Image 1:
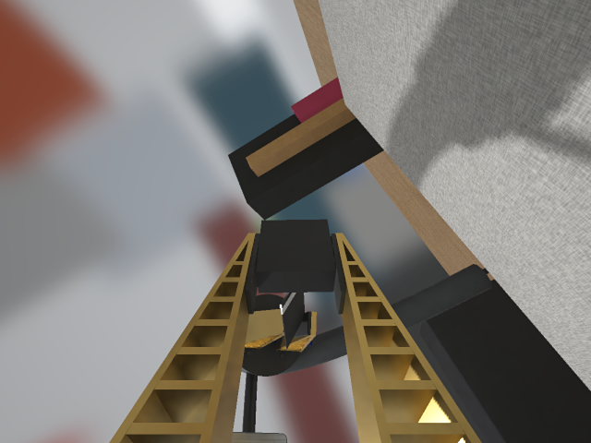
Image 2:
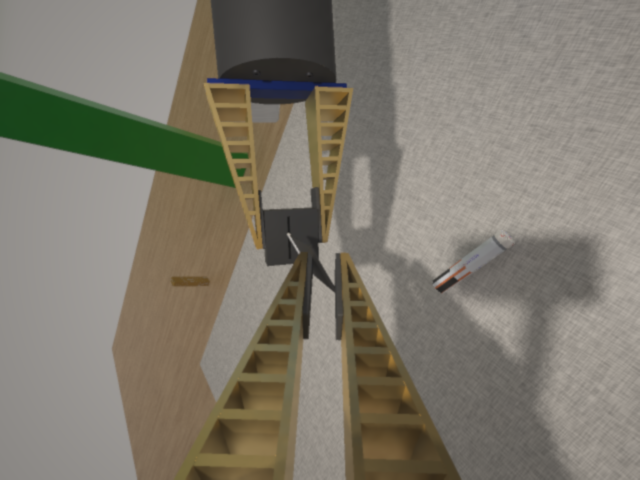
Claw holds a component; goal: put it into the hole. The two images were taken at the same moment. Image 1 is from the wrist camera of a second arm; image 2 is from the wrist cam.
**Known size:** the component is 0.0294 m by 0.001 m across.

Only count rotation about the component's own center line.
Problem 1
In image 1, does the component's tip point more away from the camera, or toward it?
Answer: toward
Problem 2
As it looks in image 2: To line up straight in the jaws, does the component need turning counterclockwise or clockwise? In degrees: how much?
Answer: 31.2° clockwise
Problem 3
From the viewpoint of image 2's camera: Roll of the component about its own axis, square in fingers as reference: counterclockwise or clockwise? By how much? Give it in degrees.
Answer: 31.2° counterclockwise
